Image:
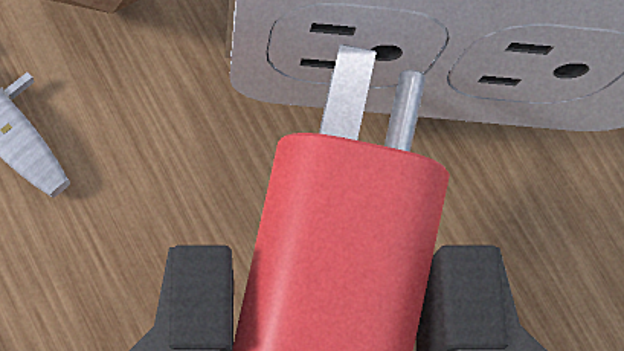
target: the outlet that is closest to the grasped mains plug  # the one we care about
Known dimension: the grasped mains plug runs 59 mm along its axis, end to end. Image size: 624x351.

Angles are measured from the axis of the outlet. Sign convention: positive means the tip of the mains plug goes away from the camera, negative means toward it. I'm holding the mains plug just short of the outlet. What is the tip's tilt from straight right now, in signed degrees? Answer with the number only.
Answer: -6
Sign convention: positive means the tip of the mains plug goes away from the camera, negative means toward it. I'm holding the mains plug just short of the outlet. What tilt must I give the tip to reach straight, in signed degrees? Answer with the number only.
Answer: 6
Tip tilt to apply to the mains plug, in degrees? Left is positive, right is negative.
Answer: +10°
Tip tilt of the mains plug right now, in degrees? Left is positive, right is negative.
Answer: -10°
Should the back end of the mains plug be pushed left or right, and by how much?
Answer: Right, 10°
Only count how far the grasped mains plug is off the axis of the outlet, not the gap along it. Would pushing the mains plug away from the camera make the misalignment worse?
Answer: No
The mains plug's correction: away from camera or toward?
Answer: Away from the camera.
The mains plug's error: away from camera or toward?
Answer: Toward the camera.
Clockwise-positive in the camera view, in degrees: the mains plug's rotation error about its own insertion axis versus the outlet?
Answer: -4°
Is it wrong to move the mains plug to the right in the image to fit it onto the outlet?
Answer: Yes
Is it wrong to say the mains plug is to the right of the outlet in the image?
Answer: No
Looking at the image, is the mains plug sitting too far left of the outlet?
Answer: No
